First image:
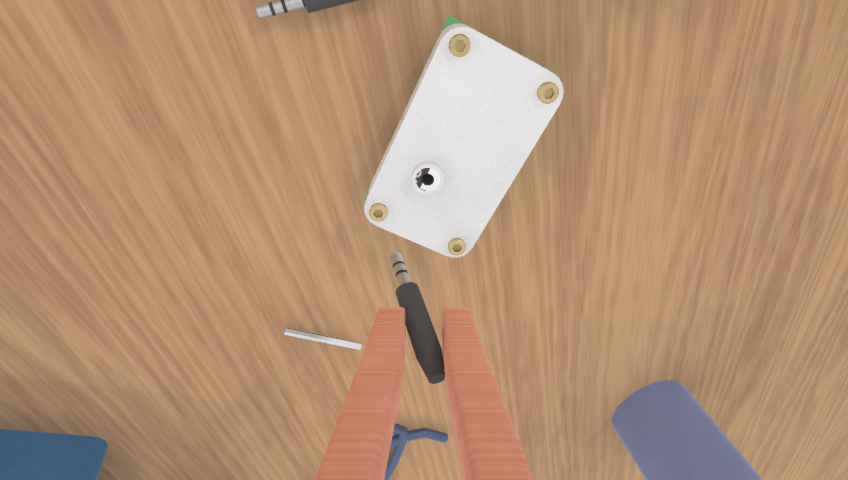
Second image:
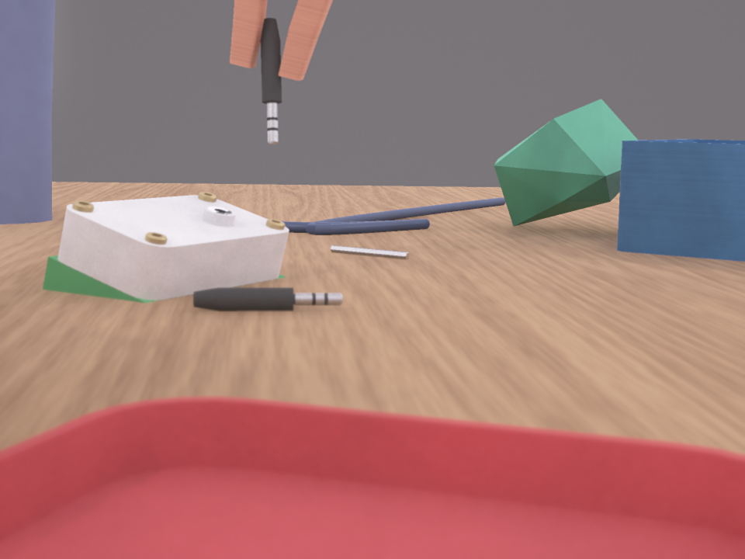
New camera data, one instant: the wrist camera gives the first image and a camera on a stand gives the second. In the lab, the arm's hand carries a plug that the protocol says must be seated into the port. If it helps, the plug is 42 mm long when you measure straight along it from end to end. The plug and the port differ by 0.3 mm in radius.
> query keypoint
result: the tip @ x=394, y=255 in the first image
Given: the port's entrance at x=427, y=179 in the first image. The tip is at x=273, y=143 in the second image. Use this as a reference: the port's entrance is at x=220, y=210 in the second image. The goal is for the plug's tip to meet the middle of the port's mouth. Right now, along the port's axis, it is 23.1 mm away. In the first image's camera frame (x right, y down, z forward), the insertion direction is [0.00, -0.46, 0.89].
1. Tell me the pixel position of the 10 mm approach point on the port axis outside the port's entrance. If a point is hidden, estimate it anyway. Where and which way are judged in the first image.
x=428, y=191

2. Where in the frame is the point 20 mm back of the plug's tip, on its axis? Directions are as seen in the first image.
x=412, y=307

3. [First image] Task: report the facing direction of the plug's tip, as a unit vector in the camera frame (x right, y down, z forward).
[-0.28, -0.67, 0.68]

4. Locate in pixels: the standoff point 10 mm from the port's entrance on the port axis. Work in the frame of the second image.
x=226, y=181

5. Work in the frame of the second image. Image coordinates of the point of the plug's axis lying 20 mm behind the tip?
x=271, y=84

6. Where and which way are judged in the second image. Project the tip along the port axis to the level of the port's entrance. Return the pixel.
x=258, y=209

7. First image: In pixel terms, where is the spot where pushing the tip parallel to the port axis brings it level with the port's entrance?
x=398, y=221

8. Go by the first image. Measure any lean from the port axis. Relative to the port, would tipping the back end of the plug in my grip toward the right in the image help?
No

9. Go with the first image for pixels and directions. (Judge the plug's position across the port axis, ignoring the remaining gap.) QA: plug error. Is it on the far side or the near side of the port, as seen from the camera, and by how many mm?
Far side, 15.8 mm

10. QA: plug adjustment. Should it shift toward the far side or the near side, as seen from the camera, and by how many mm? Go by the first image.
Near side, 15.8 mm

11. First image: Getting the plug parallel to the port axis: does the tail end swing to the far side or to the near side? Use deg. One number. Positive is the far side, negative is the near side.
-16

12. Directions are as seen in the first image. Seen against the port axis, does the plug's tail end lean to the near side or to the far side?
Far side

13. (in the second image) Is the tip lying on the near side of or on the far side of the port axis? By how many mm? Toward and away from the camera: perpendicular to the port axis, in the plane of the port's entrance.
13.2 mm to the far side

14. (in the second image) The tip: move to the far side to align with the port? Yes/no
No
